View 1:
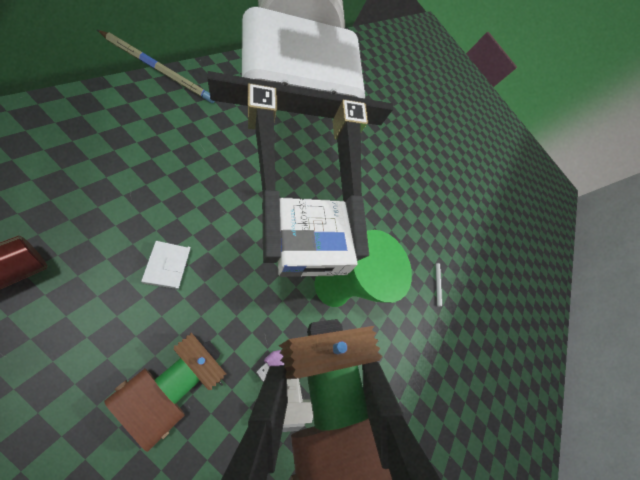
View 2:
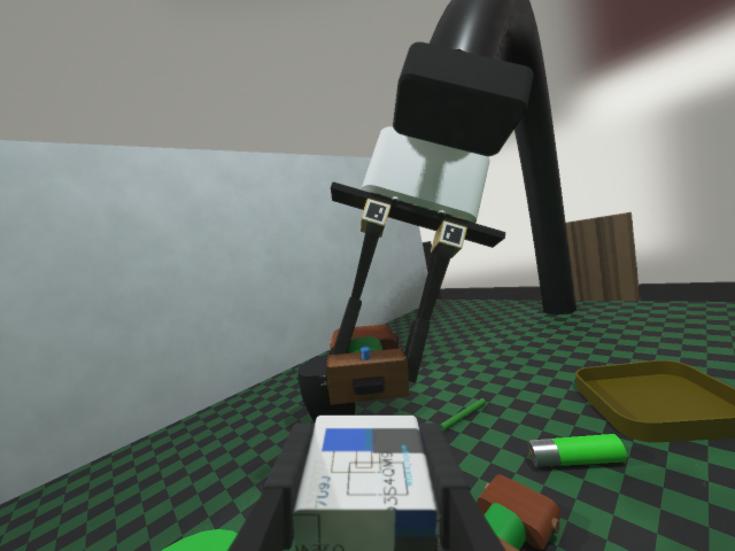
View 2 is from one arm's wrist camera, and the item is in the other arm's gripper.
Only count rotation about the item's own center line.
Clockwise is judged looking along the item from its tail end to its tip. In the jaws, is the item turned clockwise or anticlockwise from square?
Clockwise
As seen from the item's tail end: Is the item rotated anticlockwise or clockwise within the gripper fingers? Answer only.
Clockwise
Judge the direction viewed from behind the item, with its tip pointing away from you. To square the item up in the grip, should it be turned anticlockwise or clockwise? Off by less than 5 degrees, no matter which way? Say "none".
Anticlockwise
